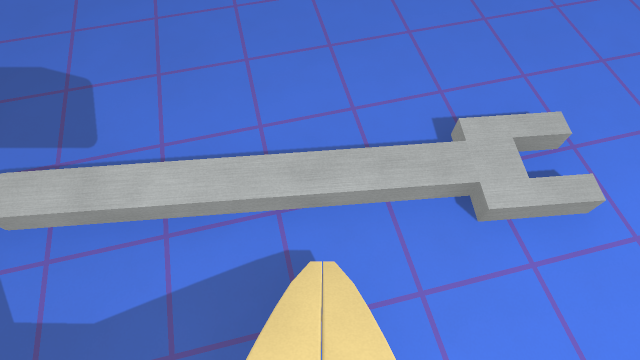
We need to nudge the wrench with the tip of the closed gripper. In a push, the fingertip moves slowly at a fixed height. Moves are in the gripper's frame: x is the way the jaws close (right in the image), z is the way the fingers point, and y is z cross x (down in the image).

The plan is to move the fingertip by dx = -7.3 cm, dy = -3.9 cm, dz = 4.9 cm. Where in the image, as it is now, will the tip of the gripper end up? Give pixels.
(162, 135)

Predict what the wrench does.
It slides, and turns clockwise by about 15° (seen from above).

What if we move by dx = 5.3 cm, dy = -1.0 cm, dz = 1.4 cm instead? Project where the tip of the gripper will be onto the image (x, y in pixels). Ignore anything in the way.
(457, 233)
